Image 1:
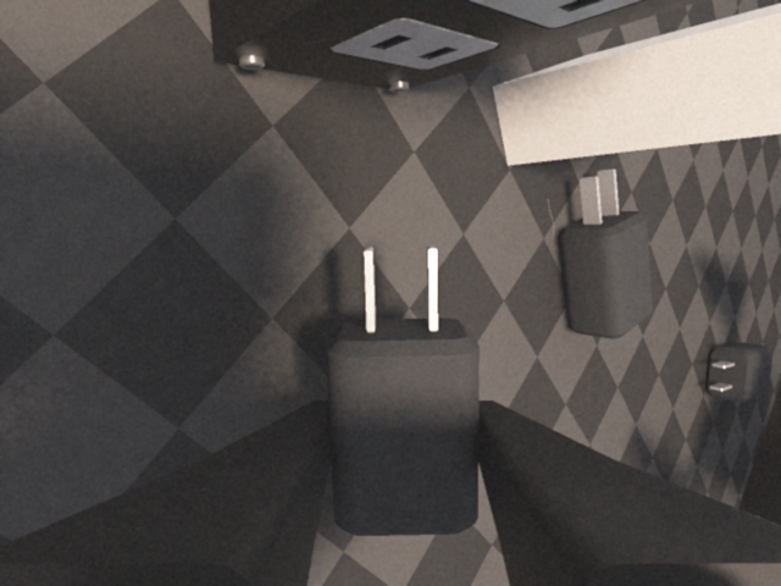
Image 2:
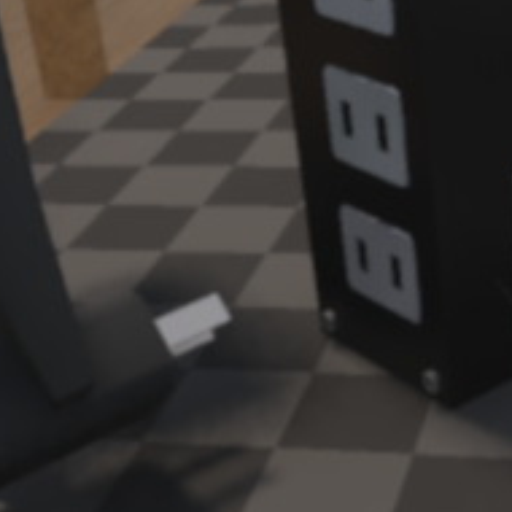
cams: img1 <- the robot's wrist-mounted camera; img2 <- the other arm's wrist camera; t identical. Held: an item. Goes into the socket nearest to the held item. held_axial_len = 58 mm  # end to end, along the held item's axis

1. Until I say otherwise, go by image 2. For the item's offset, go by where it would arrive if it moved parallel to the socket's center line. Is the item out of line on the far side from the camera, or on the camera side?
On the far side from the camera, 5.1 mm.

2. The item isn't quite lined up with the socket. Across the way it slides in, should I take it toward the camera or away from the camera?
toward

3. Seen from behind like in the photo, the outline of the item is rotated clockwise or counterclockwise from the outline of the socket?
counterclockwise

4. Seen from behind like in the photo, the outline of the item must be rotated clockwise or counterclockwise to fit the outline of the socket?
clockwise
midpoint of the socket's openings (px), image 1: (415,48)
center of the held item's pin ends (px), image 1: (400,247)
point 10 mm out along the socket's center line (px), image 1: (416,101)
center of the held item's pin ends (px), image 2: (215,316)
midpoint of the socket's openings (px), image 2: (379,263)
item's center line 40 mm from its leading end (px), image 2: (40,396)
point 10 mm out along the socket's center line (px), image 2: (343,279)
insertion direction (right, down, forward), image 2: [0.76, -0.34, 0.56]
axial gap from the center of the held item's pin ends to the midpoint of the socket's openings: 38.9 mm
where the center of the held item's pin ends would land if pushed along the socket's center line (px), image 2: (362,254)
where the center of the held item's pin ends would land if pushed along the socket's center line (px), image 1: (392,42)

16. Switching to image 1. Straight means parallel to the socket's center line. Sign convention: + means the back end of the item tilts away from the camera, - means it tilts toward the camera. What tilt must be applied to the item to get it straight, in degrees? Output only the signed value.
-2

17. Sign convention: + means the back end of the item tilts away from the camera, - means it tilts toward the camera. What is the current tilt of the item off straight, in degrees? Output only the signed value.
+2
